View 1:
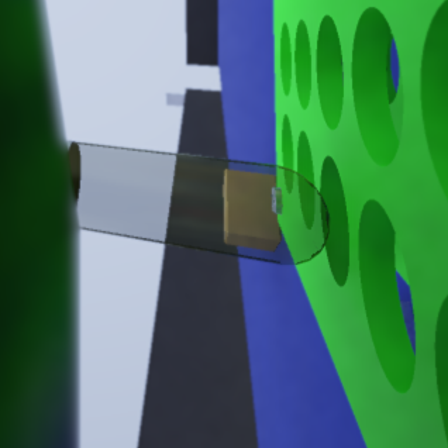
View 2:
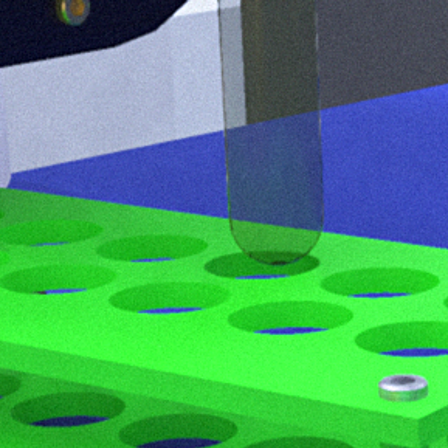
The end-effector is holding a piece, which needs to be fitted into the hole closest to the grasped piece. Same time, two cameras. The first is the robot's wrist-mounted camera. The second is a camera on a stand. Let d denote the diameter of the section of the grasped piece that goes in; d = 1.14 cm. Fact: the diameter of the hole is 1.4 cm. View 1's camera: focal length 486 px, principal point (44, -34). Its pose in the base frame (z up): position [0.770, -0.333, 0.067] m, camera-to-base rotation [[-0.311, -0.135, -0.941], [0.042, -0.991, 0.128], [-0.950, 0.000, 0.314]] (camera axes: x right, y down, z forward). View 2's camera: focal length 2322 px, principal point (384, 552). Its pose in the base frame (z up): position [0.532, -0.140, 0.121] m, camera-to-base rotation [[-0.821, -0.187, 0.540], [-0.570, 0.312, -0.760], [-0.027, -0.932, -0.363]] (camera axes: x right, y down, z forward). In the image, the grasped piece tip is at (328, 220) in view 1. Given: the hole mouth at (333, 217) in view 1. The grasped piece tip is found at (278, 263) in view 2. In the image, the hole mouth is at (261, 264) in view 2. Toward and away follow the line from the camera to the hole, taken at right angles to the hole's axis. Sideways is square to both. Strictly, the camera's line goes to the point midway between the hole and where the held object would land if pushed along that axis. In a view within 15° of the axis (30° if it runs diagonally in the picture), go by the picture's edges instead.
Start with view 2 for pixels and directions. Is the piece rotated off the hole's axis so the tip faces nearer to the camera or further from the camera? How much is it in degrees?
0 degrees
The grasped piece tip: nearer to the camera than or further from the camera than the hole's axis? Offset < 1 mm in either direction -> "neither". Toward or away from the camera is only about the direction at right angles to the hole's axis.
neither
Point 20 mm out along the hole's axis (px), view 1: (161, 193)
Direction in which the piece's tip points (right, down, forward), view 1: [0.95, 0.00, -0.31]
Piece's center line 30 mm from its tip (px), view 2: (267, 9)
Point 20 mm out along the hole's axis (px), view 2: (254, 97)
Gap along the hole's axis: 0.1 mm
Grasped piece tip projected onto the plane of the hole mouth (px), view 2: (278, 264)
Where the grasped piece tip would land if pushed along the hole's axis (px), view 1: (329, 220)
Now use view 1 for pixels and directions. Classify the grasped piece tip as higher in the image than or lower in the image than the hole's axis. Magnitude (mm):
Lower, 0.3 mm
